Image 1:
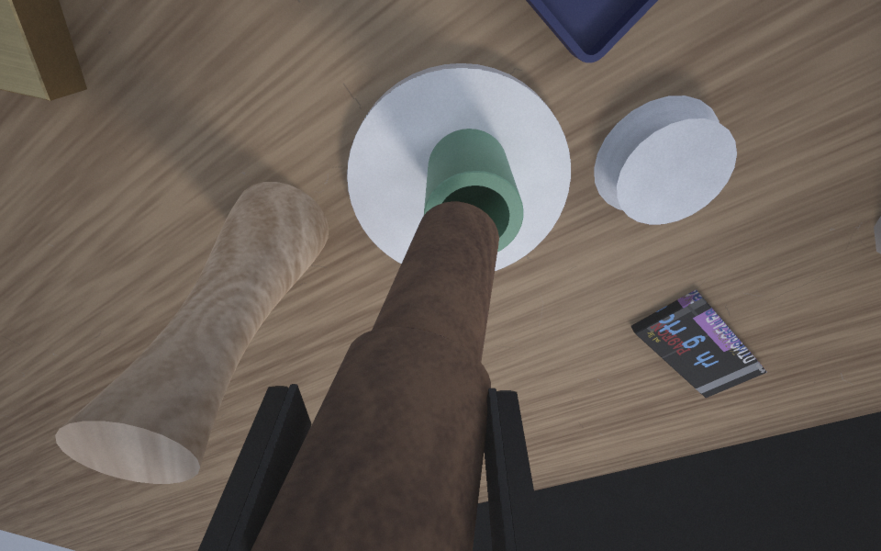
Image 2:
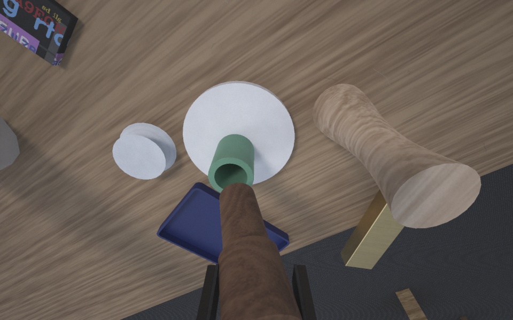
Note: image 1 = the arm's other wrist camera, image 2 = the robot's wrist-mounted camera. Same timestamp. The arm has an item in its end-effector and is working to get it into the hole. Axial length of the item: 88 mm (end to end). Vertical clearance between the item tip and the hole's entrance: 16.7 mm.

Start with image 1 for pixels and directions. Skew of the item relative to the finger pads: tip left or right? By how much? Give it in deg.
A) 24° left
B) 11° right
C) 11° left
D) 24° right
B
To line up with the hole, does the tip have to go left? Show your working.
Tip at (459, 234), hole at (473, 219)
Gap along the axis ≈ 16.7 mm
Pushed straight in, it lands at (457, 208)
Its miss has a component of 14.8 px left
Scale that way ≈ 2.9 px/mm
Offset = 14.8 / 2.9 = 5.1 mm
=> no
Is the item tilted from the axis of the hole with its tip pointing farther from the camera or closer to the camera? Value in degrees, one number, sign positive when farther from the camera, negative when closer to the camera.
-1
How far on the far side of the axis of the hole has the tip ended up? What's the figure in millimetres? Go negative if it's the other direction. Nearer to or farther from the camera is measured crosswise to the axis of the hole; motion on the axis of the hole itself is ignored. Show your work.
Image 1: tip at (459, 234), hole at (473, 219)
Image 2: tip at (237, 196), hole at (230, 177)
Let g be the gap along the axis, d the offset away from image 1's camera, and s the offset to the right in image 1
s ≈ -5.1 mm
In image 1 it looks 4.0 mm out along the axis: 0.5 g + 0.86 d + 0.03 s = 4.0
In image 2 it looks 12.0 mm out along the axis: 0.57 g - 0.77 d + 0.27 s = 12.0
Solving: g = 16.8 mm, d = -4.9 mm
=> -4.9
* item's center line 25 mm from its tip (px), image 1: (443, 288)
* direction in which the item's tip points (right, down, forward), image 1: [0.20, -0.64, 0.74]
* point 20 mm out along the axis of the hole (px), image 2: (227, 194)
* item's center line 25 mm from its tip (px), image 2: (241, 220)
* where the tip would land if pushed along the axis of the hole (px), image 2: (238, 182)
